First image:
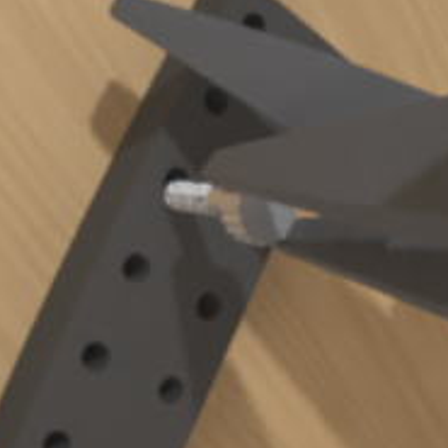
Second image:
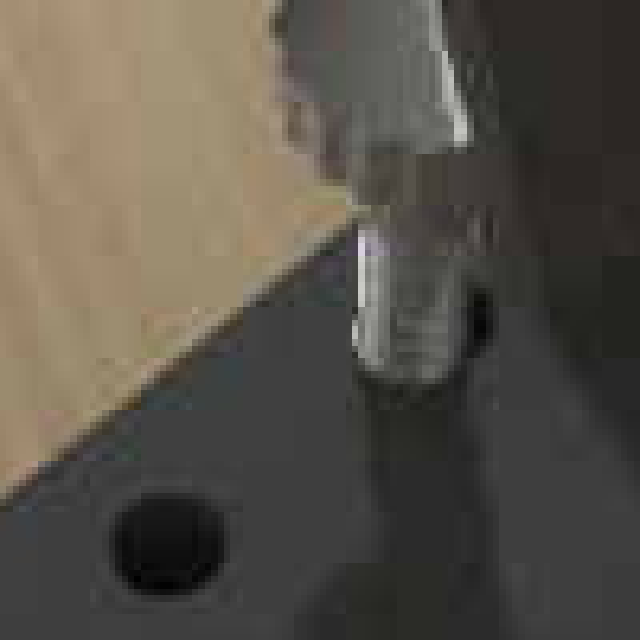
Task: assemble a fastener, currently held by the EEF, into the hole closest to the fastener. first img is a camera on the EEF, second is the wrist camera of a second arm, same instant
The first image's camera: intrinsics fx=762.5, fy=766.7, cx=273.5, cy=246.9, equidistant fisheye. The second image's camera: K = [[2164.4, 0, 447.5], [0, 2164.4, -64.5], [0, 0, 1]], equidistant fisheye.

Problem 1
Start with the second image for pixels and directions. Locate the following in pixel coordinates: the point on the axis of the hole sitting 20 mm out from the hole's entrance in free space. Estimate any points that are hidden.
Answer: (426, 150)

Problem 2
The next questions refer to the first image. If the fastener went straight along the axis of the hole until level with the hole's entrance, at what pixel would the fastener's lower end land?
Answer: (173, 195)

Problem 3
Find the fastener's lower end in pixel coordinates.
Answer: (176, 195)

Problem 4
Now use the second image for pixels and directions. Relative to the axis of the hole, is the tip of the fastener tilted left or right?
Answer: left

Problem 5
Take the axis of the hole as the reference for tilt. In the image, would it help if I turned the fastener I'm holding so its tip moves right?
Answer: Yes

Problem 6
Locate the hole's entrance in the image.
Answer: (440, 317)

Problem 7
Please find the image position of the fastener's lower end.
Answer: (410, 340)

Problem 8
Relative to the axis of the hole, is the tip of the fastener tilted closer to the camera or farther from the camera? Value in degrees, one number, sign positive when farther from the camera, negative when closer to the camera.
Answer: 4

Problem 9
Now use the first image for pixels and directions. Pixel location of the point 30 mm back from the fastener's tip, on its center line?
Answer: (245, 203)

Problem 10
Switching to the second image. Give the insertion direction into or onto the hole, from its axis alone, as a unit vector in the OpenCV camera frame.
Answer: [0.04, 0.69, 0.72]

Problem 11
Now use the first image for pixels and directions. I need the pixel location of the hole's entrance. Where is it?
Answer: (177, 181)

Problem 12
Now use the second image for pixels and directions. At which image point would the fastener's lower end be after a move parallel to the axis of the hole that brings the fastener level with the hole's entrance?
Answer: (412, 354)

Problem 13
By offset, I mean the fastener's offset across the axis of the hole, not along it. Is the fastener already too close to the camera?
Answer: Yes

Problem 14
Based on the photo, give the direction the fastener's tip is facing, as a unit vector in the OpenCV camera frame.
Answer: [-0.05, 0.64, 0.77]

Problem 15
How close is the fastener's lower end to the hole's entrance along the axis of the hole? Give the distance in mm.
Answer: 1.8 mm

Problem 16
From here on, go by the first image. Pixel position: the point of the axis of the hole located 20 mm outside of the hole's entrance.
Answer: (214, 183)
